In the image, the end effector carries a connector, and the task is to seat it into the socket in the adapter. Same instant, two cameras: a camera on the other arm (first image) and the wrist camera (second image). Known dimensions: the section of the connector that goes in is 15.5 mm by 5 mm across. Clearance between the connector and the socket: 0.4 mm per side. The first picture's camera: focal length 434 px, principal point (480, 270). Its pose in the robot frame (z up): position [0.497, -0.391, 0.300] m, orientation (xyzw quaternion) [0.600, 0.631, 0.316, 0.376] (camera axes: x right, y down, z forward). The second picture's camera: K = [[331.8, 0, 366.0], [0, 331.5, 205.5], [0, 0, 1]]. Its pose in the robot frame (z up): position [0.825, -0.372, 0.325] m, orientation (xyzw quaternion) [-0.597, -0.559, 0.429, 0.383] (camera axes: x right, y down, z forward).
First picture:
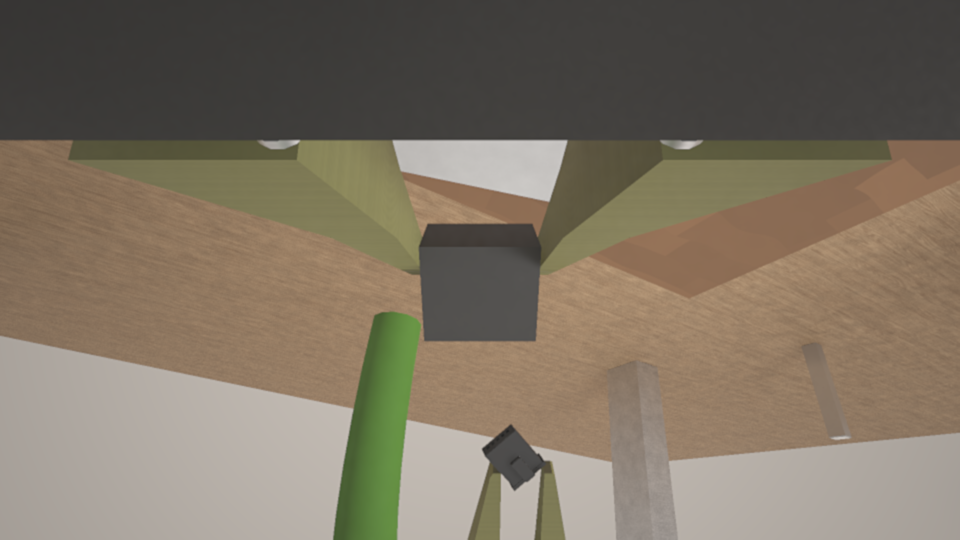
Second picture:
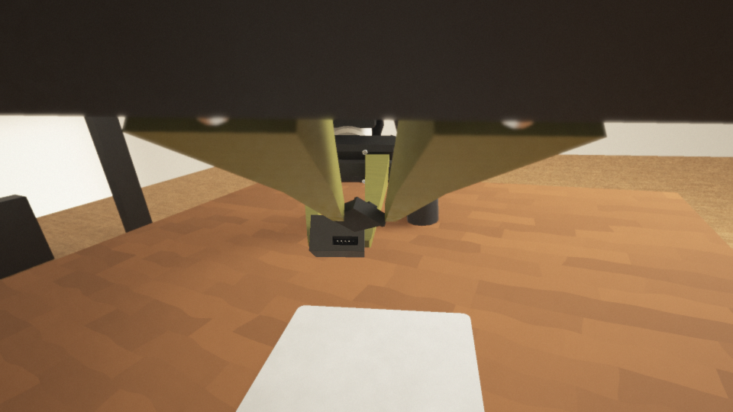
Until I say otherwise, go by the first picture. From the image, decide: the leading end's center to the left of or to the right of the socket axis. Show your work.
Leading end at (497, 439), socket at (494, 315)
Gap along the axis ≈ 56.2 mm
Pushed straight in, it lands at (500, 315)
Its miss has a component of 5.5 px to the right
Scale that way ≈ 2.87 px/mm
Offset = 5.5 / 2.87 = 1.9 mm
=> Right
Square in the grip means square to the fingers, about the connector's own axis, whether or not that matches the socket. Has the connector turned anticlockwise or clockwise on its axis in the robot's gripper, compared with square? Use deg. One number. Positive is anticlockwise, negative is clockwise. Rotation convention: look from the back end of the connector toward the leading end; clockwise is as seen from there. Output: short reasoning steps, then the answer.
Across its leading end, its midline runs from (482, 452) to (512, 426)
Square in the fingers, that would run from (481, 447) to (514, 431)
So it's rolled about 20° clockwise
=> -20
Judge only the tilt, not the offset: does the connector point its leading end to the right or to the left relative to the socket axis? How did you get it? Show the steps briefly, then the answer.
Leading end at (497, 439)
20 mm back along its center line: (524, 468)
If it were straight, that would be at (497, 476)
The difference has a component of 27.1 px to the right
At about 2.41 px/mm, that's 27.1 / 2.41 = 11.2 mm
Its back end leans asin(11.2 / 20) = 34° that way, so its leading end points to the left
=> Left
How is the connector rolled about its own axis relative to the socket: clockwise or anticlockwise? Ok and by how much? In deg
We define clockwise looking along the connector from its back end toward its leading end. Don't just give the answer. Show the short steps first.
Across its leading end, its midline runs from (482, 452) to (512, 426)
Matched to the socket, that would run from (481, 447) to (514, 431)
So it's rolled about 19° clockwise
=> 19° clockwise
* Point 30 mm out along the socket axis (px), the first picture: (493, 386)
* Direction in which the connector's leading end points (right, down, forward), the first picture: [-0.56, -0.75, -0.35]
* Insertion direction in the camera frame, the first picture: [0.00, -0.92, -0.39]
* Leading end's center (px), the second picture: (342, 220)
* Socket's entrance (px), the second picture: (345, 240)
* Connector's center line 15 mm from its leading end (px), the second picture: (360, 214)
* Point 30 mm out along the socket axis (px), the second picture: (342, 231)
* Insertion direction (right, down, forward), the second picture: [-0.01, 0.27, 0.96]
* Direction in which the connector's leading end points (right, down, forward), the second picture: [-0.57, 0.19, 0.80]
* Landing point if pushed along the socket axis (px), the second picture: (348, 240)
